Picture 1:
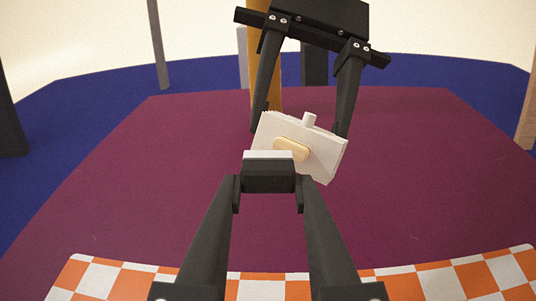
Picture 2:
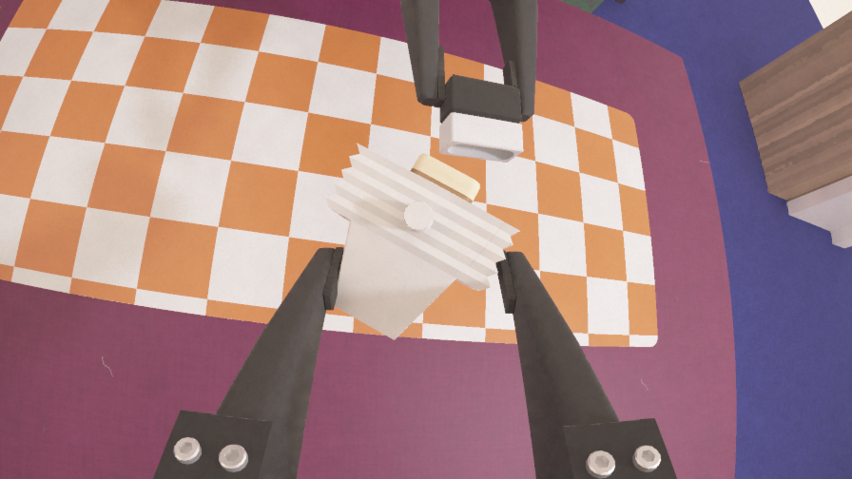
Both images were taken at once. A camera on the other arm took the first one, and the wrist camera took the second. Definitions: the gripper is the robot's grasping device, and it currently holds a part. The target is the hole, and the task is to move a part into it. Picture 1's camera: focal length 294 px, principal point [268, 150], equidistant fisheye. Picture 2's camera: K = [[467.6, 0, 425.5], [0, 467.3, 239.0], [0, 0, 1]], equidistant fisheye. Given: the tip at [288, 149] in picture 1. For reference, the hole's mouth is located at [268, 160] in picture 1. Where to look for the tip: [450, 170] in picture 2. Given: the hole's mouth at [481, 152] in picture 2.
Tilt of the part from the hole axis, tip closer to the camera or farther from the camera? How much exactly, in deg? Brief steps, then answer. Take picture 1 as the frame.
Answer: Tip at [288, 149]
50 mm back along its center line: [314, 138]
If it were straight, that would be at [284, 120]
The difference has a component of 17.2 px farther from the camera
At about 1.35 px/mm, that's 17.2 / 1.35 = 12.7 mm
Its rear end leans asin(12.7 / 50) = 15° that way, so its tip points closer to the camera
=> 15 degrees closer
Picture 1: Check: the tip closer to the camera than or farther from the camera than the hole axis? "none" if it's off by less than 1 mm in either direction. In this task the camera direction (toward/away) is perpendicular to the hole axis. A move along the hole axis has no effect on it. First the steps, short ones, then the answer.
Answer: Picture 1: tip at [288, 149], hole at [268, 160]
Picture 2: tip at [450, 170], hole at [481, 152]
Let g be the gap along the axis, d the offset away from picture 1's camera, and s the offset to the right in picture 1
s ≈ 11.3 mm
In picture 1 it looks 5.7 mm out along the axis: 0.44 g - 0.9 d + 0.08 s = 5.7
In picture 2 it looks 5.1 mm out along the axis: 0.93 g + 0.31 d - 0.17 s = 5.1
Solving: g = 8.0 mm, d = -1.4 mm
=> closer
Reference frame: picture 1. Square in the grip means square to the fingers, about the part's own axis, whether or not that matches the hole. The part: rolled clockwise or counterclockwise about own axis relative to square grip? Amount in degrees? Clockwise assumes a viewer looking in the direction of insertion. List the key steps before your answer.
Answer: Across its tip, its midline runs from [273, 143] to [304, 157]
Square in the fingers, that would run from [273, 143] to [304, 156]
So it's rolled about 2° counterclockwise
=> 2 degrees counterclockwise
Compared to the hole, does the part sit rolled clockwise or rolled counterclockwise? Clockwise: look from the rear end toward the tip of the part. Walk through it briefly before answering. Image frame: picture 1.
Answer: Across its tip, its midline runs from [273, 143] to [304, 157]
Matched to the hole, that would run from [272, 147] to [305, 152]
So it's rolled about 16° counterclockwise
=> counterclockwise
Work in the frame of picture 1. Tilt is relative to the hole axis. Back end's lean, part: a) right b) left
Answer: a
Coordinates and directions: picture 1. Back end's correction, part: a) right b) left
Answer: b
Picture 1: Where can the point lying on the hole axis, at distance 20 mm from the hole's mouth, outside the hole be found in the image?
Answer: [268, 145]
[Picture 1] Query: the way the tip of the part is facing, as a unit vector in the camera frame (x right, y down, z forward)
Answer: [-0.42, 0.16, -0.89]
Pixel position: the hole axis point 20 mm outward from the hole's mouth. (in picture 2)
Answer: [482, 213]
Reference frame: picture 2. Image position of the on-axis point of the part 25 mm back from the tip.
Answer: [409, 243]
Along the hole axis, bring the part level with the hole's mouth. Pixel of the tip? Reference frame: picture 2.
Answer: [450, 145]
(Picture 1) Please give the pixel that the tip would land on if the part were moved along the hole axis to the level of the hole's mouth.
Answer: [289, 156]
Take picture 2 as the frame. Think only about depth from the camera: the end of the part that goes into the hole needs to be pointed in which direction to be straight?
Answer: Away from the camera
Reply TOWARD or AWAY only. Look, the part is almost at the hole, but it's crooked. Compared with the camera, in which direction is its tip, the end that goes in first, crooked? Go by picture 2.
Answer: TOWARD
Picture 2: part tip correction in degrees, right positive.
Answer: -28
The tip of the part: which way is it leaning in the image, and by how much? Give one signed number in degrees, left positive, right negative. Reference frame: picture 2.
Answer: -28°
